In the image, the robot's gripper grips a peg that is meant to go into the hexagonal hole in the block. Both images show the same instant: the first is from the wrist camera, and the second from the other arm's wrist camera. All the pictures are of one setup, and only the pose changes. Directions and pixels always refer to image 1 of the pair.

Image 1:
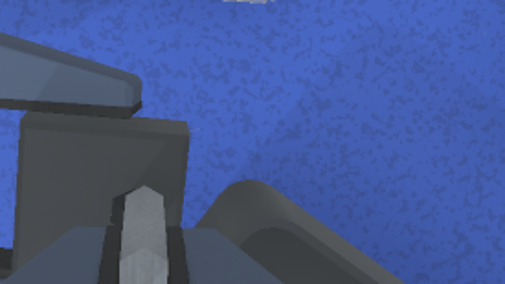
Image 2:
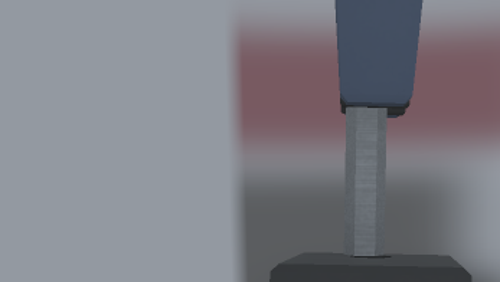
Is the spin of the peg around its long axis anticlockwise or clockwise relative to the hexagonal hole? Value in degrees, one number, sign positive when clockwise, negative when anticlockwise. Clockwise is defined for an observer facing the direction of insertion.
-5

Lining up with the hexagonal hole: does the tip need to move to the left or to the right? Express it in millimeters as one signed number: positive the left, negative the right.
+2

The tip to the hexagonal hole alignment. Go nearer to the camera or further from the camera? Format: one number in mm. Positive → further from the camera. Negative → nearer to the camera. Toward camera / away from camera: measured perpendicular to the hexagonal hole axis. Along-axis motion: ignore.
+1

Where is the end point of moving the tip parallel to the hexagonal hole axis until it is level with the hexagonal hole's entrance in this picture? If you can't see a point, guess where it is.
[144, 205]

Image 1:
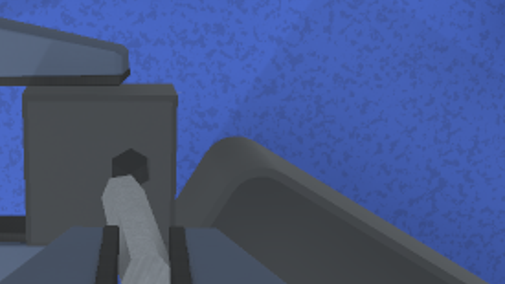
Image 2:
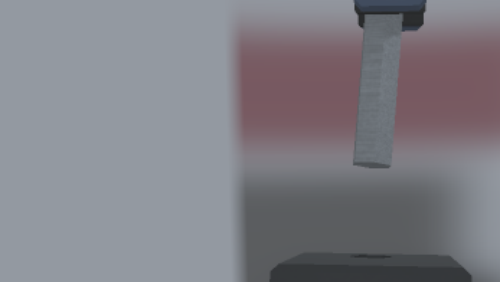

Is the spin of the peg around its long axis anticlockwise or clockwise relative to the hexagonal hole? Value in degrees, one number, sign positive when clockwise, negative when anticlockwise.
+22

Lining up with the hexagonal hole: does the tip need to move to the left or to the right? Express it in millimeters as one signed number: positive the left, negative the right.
-2

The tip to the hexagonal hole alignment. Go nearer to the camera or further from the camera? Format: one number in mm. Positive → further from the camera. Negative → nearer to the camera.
0

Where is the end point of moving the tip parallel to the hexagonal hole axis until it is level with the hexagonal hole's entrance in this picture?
[121, 169]

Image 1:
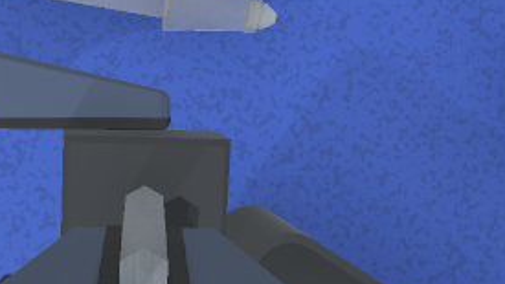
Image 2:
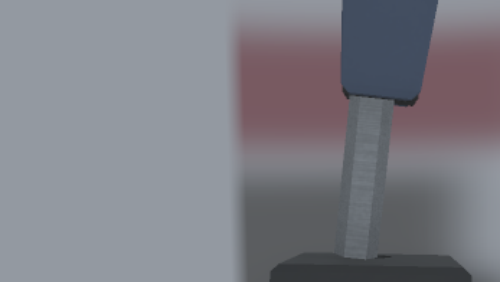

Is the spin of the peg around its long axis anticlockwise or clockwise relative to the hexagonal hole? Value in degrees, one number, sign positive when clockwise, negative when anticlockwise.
-2

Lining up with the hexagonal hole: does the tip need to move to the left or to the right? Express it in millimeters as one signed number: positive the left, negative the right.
-6

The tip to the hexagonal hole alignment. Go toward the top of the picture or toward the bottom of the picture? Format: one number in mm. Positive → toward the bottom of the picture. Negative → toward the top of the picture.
+3

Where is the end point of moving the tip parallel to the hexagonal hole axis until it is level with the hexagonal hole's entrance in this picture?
[144, 205]

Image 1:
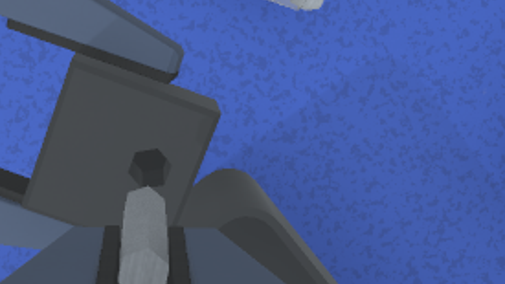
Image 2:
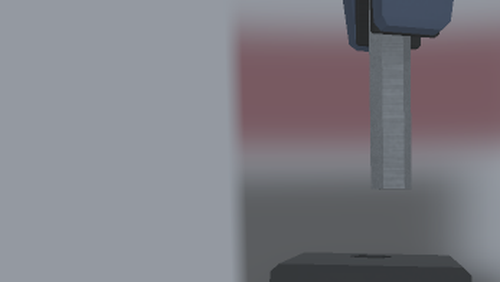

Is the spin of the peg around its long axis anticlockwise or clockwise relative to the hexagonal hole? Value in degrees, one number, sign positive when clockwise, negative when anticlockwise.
-9

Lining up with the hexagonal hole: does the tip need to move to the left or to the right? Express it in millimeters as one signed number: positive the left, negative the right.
-1

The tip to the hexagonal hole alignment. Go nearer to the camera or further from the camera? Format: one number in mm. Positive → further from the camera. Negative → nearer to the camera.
-4

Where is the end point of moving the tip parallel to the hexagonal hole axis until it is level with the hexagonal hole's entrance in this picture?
[144, 186]

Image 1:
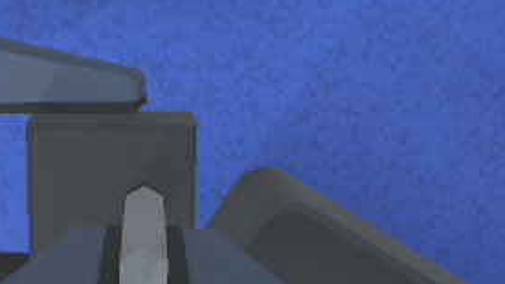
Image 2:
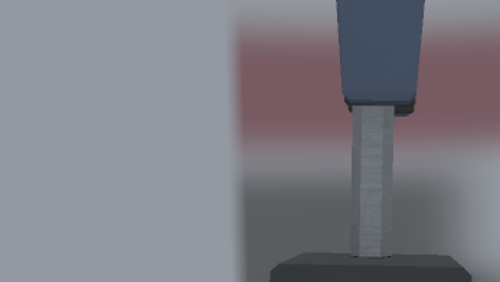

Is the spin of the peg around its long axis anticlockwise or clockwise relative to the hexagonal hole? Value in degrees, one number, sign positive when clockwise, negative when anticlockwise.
0

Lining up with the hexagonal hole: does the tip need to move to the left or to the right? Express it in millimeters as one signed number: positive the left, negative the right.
0

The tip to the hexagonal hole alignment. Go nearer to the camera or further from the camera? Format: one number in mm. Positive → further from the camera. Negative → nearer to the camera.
0

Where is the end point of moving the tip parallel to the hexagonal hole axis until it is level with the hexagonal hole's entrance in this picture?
[144, 205]

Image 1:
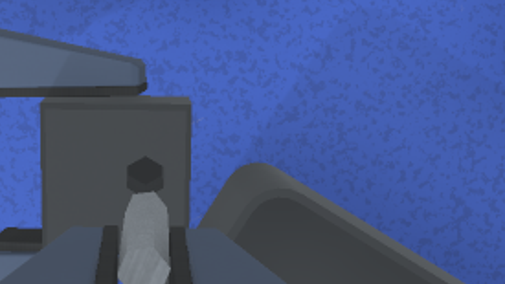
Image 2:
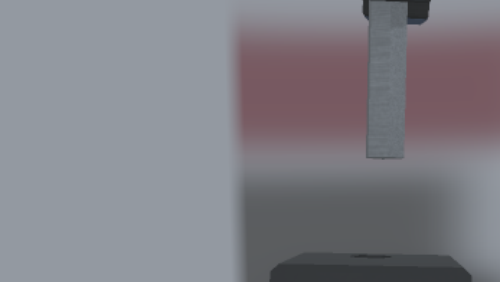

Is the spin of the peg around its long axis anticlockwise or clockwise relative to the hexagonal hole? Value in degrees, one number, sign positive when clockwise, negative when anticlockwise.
+21

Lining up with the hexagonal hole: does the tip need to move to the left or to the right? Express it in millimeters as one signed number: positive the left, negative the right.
0

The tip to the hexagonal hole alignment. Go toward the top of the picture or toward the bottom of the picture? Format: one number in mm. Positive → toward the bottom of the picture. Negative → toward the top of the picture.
-2

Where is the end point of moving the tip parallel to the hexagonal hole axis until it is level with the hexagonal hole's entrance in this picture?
[146, 188]
